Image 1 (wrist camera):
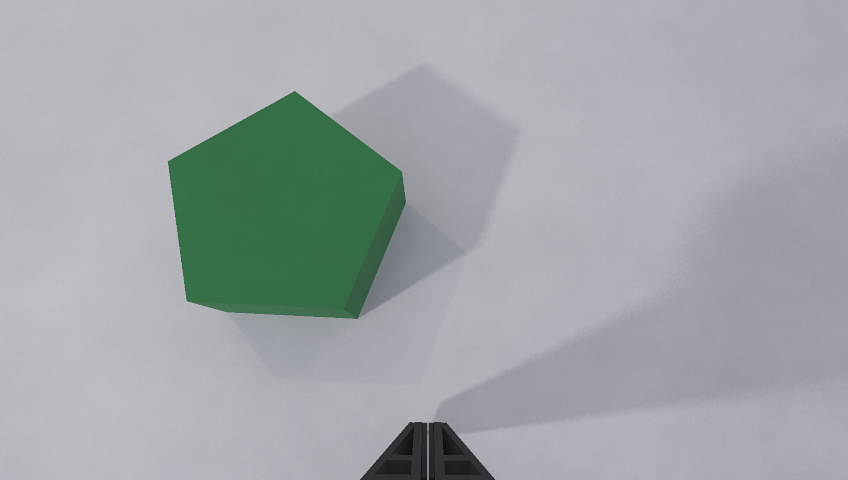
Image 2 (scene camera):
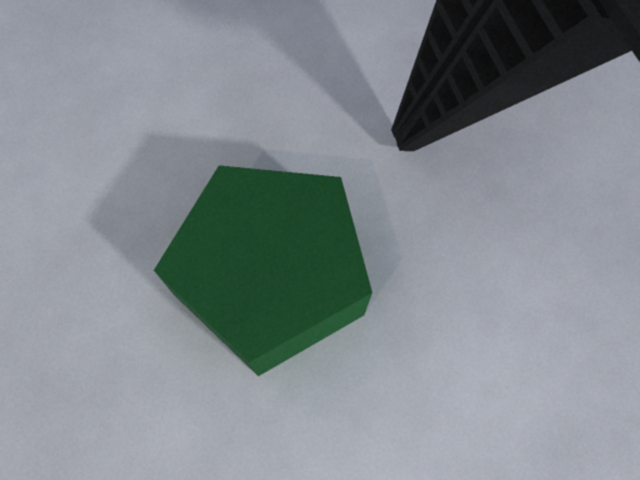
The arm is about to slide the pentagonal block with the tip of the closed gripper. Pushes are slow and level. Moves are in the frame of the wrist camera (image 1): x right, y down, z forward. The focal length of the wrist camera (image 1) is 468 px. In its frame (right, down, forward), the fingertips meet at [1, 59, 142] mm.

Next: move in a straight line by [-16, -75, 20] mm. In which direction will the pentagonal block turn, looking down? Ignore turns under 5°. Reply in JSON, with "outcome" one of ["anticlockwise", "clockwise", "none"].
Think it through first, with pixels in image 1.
The push goes from [427, 433] to [381, 194].
In image 1, it goes mostly up.
The center of mass is at [291, 216]. Projected to the push's height, it's at [299, 224].
The push's line passes right of the center of mass.
Pushing up, right of the center of mass, turns it counterclockwise.
Answer: {"outcome": "anticlockwise"}

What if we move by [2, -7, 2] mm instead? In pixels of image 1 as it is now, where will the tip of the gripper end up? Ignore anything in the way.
[434, 408]
